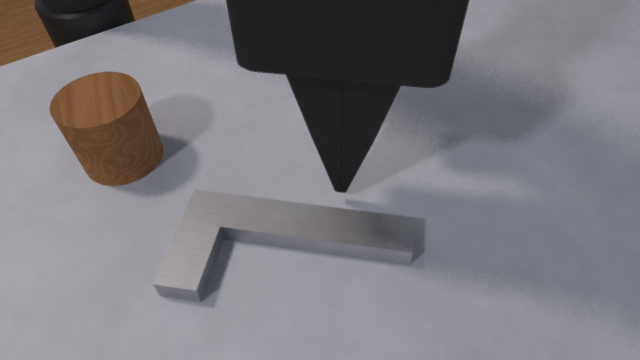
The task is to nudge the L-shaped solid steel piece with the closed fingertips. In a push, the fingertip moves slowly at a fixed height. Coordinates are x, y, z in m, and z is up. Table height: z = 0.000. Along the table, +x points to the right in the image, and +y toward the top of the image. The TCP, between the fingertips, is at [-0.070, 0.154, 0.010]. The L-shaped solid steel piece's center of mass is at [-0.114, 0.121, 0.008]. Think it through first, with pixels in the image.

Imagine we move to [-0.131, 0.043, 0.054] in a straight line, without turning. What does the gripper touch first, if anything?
Path of the gripper's tip: [340, 190] to [218, 319]
Height above the table: 0.010 m to 0.054 m
Nothing is in the way.
Answer: Nothing
